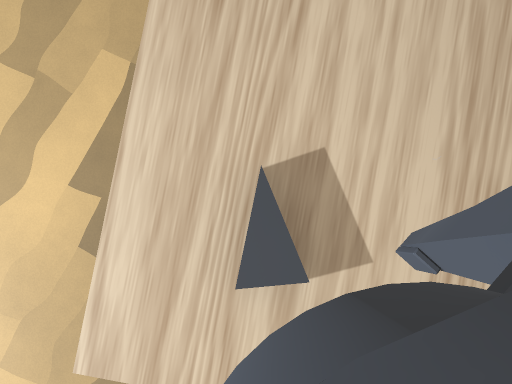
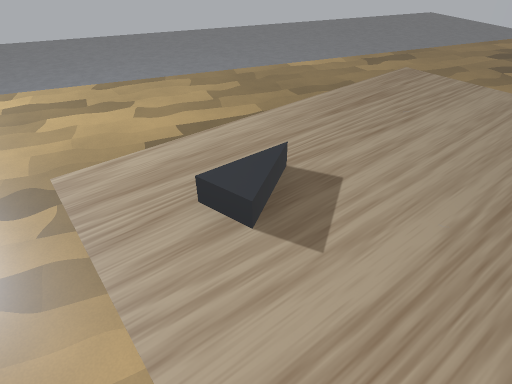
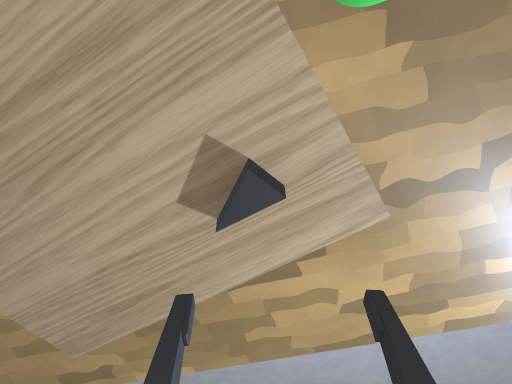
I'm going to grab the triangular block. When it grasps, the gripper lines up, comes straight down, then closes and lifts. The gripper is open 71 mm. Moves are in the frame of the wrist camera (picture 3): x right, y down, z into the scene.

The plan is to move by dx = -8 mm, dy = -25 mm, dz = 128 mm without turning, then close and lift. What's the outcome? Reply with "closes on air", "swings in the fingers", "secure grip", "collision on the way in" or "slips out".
secure grip

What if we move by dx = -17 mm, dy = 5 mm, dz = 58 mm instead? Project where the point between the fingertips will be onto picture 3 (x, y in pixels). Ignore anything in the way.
[244, 277]

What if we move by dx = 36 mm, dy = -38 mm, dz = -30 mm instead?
[390, 208]

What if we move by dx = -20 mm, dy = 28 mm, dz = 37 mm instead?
[236, 329]

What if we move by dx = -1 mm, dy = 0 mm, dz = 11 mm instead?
[275, 290]

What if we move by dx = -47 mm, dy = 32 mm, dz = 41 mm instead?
[186, 335]

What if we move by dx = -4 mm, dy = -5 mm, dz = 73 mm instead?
[265, 255]

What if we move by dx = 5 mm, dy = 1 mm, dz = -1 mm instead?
[290, 300]
